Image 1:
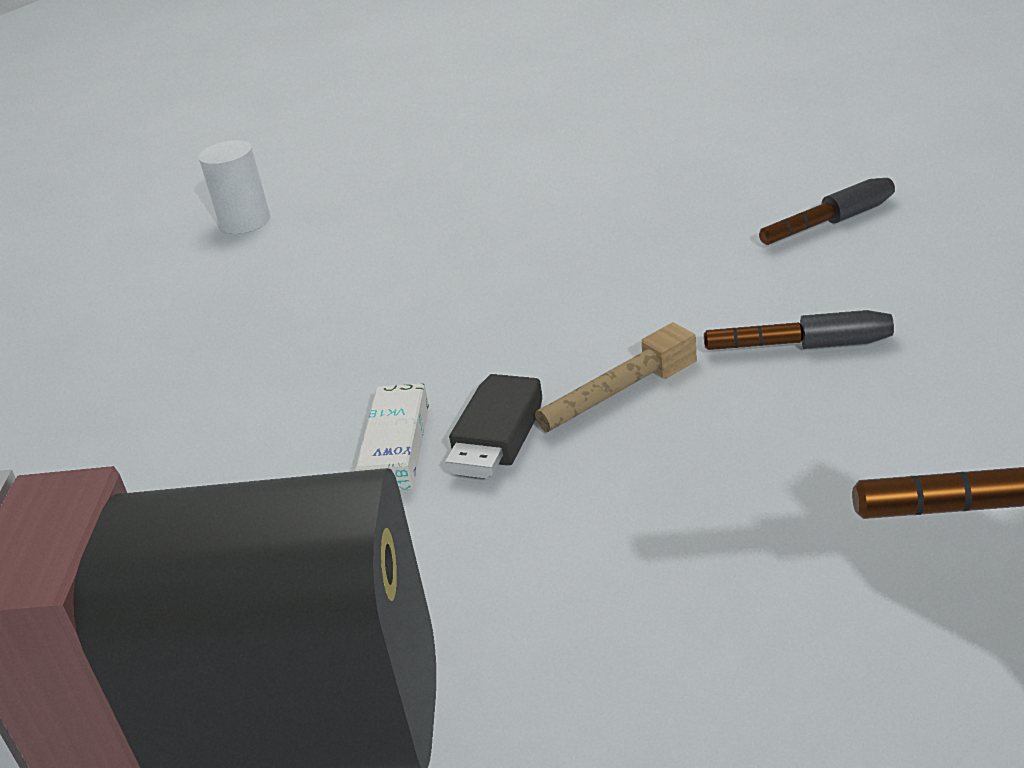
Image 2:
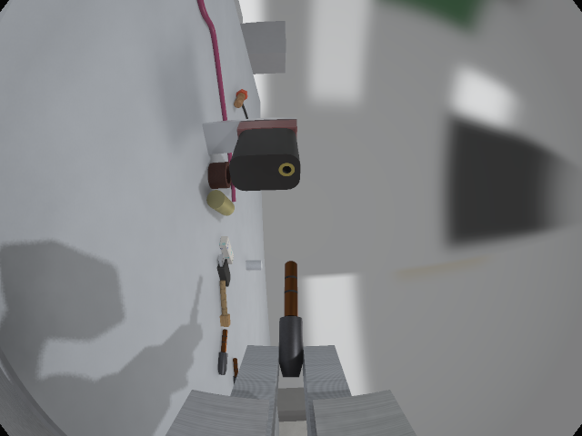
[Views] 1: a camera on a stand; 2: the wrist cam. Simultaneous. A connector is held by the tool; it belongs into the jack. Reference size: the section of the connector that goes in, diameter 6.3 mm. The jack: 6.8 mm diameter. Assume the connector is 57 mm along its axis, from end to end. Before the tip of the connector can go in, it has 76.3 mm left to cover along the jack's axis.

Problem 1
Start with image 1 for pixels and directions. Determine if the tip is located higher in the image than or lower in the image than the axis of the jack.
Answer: Higher
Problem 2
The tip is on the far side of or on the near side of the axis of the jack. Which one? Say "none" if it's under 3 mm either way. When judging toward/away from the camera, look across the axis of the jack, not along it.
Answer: Far side
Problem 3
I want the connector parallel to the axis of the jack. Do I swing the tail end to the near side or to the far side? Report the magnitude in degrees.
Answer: Near side, 3°
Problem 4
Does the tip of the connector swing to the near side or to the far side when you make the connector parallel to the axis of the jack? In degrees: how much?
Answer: Far side, 3°
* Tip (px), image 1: (855, 499)
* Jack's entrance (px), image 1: (388, 564)
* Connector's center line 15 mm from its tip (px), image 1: (949, 492)
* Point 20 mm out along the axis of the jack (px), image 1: (510, 553)
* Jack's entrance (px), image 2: (286, 169)
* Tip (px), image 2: (291, 262)
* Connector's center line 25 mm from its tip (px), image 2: (291, 308)
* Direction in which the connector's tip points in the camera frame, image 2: [0.00, -0.74, 0.67]
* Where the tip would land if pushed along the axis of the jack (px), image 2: (286, 175)
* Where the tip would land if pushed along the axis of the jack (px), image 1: (392, 541)
